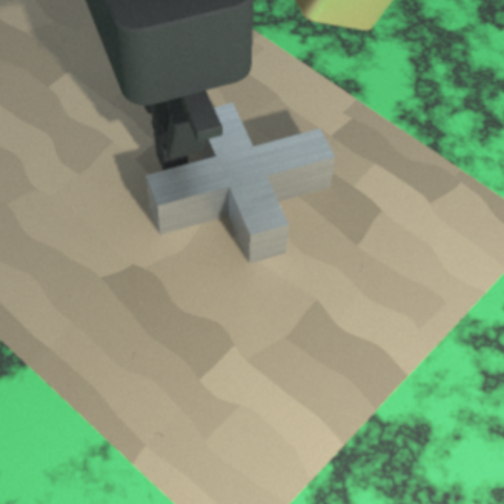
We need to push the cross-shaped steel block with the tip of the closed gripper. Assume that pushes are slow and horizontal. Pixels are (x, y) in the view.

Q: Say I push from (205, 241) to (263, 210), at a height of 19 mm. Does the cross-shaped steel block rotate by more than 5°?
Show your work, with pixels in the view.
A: In the view, it goes mostly right.
The center of mass is at (240, 181). Projected to the push's height, it's at (241, 172).
The push's line passes below the center of mass.
Pushing right, below the center of mass, turns it counterclockwise.
Answer: Yes
